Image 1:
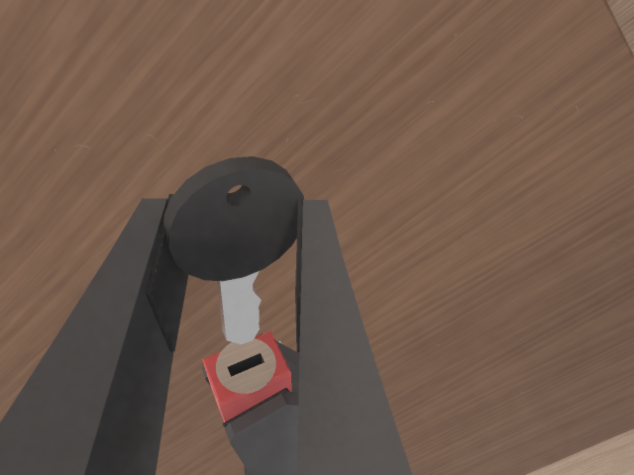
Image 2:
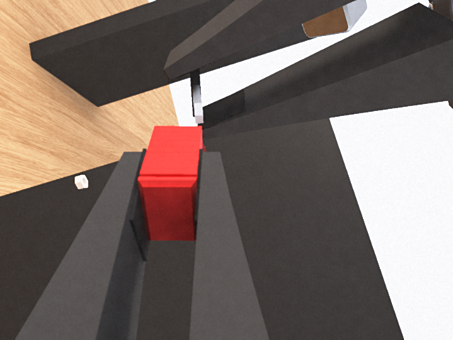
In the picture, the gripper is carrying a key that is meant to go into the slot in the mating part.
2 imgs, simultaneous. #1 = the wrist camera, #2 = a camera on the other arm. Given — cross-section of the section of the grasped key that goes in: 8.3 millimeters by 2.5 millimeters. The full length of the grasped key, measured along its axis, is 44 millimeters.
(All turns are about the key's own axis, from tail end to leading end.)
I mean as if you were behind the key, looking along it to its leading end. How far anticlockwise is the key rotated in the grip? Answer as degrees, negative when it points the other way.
25.0
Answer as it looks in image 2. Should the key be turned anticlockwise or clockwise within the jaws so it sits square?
Anticlockwise
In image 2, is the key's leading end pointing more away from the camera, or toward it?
Toward
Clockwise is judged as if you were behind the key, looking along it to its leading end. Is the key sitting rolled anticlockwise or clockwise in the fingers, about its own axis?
Anticlockwise
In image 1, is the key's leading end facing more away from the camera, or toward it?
Away
